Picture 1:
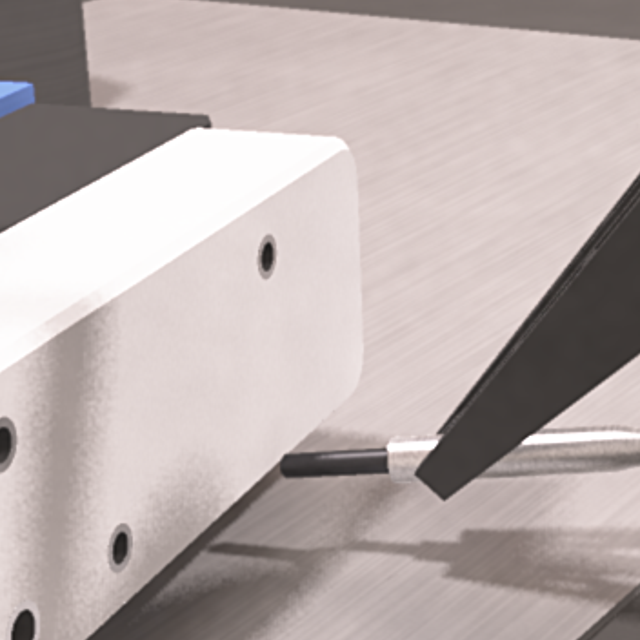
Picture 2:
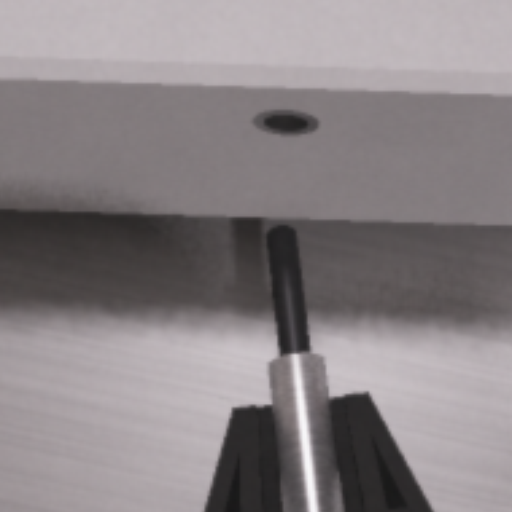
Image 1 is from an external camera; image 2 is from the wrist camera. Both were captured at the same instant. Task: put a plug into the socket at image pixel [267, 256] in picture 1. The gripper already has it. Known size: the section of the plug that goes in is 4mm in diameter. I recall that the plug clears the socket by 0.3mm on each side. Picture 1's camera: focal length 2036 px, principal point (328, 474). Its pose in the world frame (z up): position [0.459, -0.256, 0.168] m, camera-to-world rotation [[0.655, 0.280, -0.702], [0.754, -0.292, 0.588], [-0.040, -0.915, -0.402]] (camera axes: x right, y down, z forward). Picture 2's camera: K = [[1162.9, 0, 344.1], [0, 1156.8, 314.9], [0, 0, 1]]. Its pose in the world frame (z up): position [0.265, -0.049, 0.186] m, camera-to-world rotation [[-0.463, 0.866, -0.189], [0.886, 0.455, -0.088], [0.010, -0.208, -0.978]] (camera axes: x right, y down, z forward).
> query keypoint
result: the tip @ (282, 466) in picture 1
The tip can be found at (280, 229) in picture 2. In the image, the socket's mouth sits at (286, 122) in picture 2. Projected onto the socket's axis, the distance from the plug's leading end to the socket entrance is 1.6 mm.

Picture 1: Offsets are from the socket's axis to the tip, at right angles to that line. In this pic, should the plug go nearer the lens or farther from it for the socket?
Nearer

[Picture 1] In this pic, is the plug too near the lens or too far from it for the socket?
Too far

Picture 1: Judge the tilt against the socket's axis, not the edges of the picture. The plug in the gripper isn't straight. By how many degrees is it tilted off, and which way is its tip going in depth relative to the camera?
5°, tip toward the camera

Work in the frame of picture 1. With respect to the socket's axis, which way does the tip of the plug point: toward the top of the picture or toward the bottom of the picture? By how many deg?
down, 10°
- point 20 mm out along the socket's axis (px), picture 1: (390, 268)
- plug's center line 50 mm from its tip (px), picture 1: (601, 449)
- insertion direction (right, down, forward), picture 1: [-0.92, -0.12, 0.38]
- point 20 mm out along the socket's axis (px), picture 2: (277, 315)
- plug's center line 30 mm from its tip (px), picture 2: (307, 456)
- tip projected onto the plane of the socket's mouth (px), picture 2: (281, 217)
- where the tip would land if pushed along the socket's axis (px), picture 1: (273, 465)
